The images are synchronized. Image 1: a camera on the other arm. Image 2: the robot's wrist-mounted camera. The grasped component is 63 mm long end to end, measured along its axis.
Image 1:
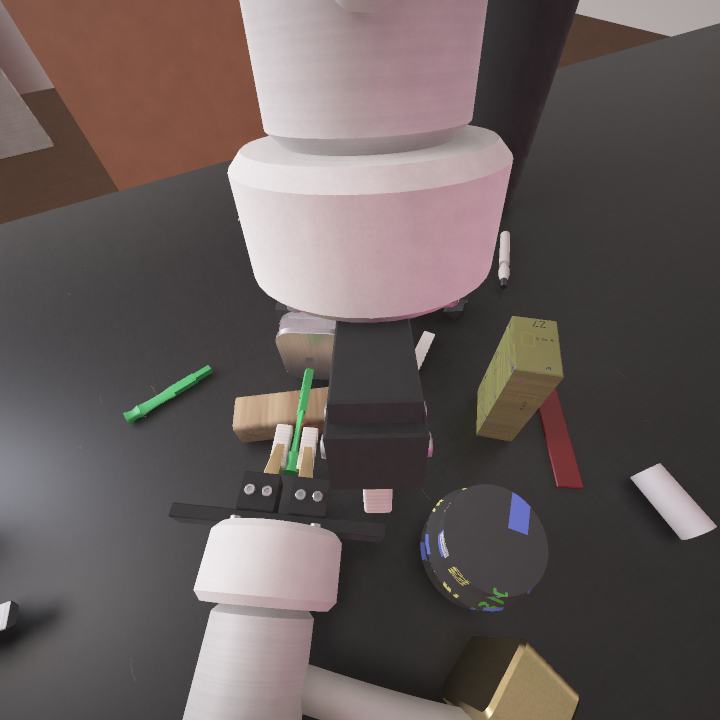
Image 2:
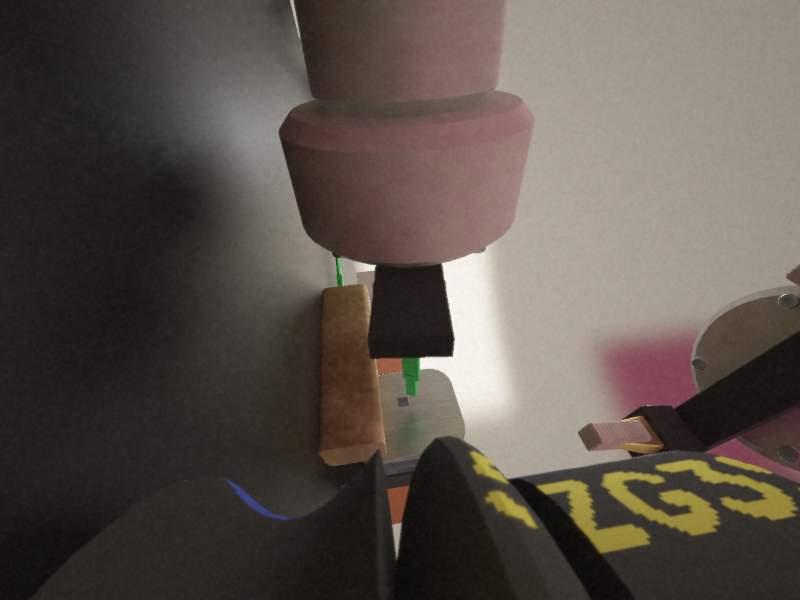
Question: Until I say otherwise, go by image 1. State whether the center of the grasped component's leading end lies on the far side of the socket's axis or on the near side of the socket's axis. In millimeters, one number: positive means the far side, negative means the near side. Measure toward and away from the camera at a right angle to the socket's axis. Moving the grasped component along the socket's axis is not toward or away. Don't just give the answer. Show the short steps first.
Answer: Image 1: tip at x=309, y=370, socket at x=310, y=359
Image 2: tip at x=412, y=391, socket at x=403, y=401
Let g be the gap along the axis, d the offset away from image 1's camera, and s the offset to the right in image 1
s ≈ 0.9 mm
In image 1 it looks 6.3 mm out along the axis: 0.83 g + 0.55 d = 6.3
In image 2 it looks 4.6 mm across the axis (right is positive): -0.99 d - 0.17 s = 4.6
Solving: g = 10.8 mm, d = -4.8 mm
Answer: -4.8
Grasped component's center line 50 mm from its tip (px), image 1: x=294, y=449
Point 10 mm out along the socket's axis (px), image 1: x=307, y=373
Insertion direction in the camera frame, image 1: [0.08, -0.82, 0.57]
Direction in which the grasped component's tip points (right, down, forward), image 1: [0.08, -0.82, 0.57]
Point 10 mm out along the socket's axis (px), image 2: x=402, y=390
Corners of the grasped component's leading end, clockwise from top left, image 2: x=408, y=386, x=417, y=389, x=415, y=397, x=406, y=394
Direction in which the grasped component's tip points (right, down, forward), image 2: [0.05, 0.76, 0.64]
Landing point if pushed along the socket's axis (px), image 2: x=412, y=404
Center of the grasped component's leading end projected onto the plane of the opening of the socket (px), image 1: x=312, y=356
